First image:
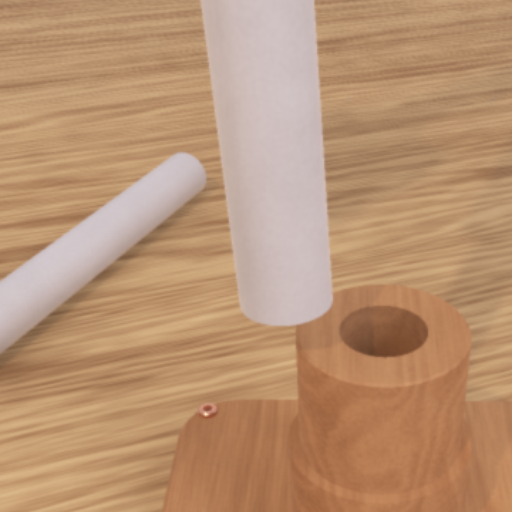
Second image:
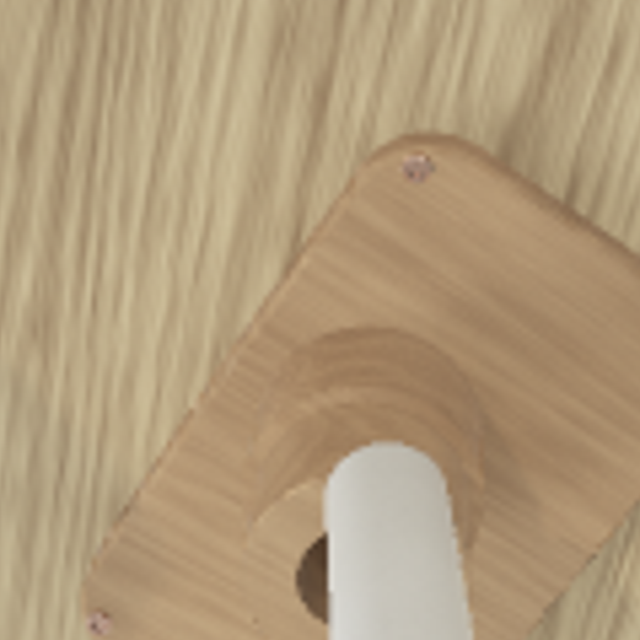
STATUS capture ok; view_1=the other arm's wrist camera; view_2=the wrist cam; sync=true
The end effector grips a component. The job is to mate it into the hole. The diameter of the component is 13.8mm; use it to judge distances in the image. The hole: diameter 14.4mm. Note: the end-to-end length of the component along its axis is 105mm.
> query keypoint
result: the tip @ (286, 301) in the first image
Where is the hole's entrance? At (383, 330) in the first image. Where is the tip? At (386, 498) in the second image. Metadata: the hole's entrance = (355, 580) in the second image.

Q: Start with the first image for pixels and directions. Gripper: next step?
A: Tilt the component's back end 3 degrees to the right and 3 degrees nearer to the camera, pivoting on its tip. Move the component 15.0 mm to the right and 4.9 mm further from the camera. Then push it straight in.
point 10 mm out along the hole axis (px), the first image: (385, 277)
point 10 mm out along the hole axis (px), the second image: (351, 620)
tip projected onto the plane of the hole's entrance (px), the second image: (388, 466)
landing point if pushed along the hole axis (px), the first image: (288, 348)

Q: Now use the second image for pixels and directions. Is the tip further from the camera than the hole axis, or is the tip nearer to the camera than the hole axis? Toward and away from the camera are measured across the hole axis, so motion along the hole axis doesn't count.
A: nearer
